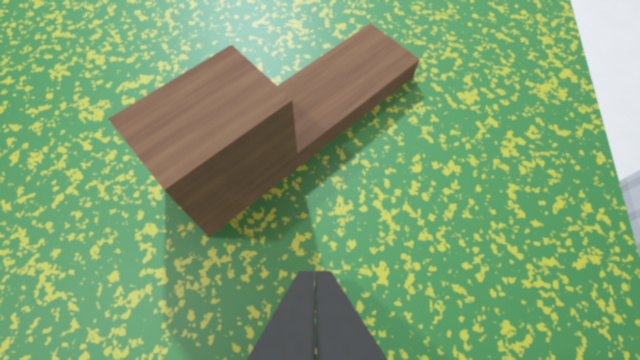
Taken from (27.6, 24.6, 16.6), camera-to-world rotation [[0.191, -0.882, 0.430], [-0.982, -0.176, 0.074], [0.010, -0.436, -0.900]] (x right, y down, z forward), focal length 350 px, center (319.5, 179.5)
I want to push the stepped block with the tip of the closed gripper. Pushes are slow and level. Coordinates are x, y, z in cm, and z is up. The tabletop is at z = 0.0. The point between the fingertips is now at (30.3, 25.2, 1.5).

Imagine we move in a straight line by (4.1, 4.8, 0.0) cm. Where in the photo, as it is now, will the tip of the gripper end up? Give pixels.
(233, 171)

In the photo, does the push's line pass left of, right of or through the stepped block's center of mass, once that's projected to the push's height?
Left of it

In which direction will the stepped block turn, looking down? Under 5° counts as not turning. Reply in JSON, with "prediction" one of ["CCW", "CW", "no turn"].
{"prediction": "CW"}

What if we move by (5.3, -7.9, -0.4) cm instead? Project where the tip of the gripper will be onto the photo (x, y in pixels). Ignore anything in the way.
(497, 200)

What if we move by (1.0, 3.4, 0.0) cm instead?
(243, 237)

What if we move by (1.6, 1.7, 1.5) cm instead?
(281, 221)

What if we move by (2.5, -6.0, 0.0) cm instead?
(460, 246)
